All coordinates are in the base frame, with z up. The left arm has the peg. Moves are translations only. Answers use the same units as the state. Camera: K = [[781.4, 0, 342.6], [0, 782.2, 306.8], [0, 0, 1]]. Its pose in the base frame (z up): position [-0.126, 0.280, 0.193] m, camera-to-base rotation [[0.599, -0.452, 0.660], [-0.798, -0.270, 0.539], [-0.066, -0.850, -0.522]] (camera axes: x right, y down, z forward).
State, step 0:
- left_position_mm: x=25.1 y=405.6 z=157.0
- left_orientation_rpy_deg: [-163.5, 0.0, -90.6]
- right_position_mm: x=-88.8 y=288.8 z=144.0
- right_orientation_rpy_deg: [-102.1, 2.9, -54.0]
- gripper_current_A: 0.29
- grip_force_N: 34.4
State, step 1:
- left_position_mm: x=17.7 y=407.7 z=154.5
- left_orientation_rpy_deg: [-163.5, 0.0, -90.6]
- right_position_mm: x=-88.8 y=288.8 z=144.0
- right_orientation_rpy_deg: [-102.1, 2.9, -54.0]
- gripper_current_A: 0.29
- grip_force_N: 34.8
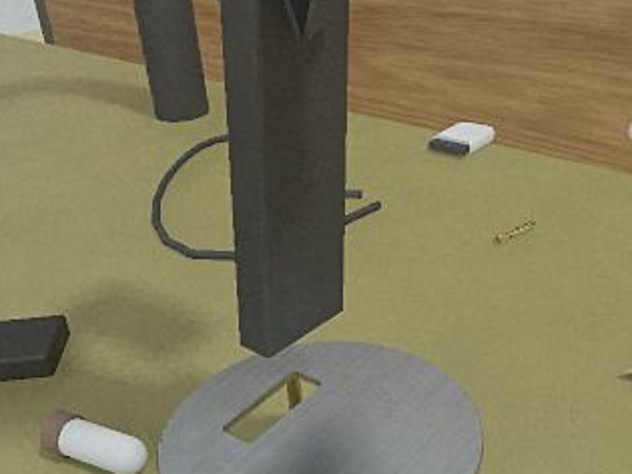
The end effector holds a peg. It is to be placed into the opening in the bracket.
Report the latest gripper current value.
0.29 A
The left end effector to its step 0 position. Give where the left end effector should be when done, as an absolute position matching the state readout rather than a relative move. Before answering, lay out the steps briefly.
Now at x=17.7 y=407.7 z=154.5
Move by x=7.4 y=-2.1 z=2.5
x: 17.7 + 7.4 = 25.1
y: 407.7 - 2.1 = 405.6
z: 154.5 + 2.5 = 157.0
Final answer: x=25.1 y=405.6 z=157.0
